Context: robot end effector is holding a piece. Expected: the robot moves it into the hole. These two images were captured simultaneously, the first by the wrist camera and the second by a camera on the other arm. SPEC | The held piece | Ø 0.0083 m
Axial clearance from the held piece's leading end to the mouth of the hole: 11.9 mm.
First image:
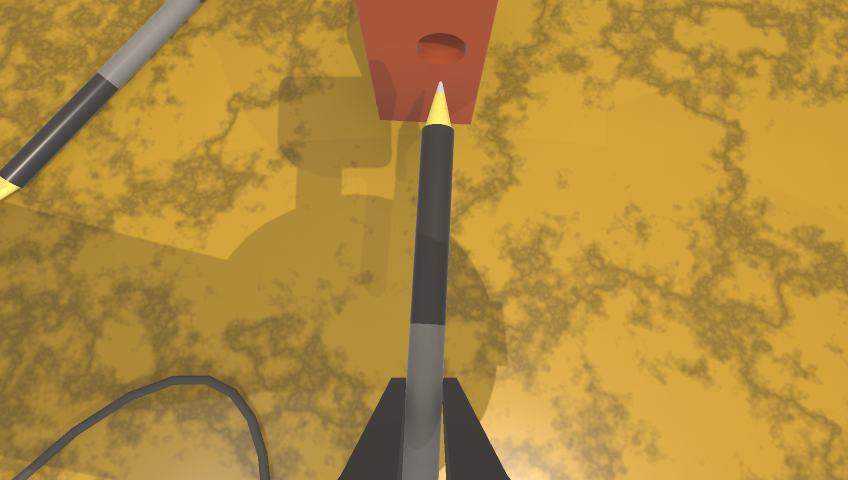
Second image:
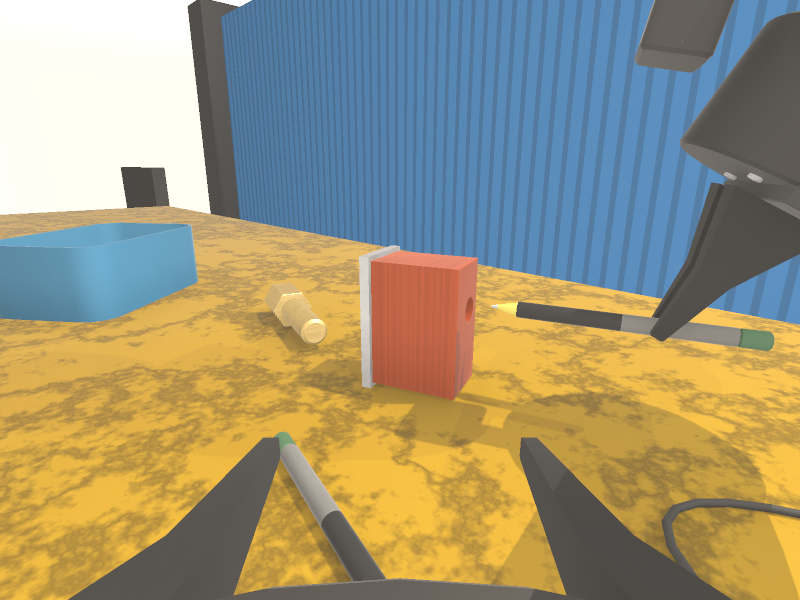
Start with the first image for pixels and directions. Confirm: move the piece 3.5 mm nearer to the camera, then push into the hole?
No. That move goes the wrong way. Move the piece 3.5 mm further from the camera. Then slide it straight in.
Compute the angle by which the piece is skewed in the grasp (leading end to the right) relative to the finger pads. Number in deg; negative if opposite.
3
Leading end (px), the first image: [440, 82]
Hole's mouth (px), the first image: [441, 49]
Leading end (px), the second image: [491, 306]
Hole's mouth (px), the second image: [469, 309]
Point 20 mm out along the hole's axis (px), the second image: [506, 314]
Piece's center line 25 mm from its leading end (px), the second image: [540, 312]
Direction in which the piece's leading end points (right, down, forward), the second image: [-0.91, -0.12, 0.41]
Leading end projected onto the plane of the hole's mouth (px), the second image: [469, 303]
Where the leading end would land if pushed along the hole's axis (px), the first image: [442, 41]
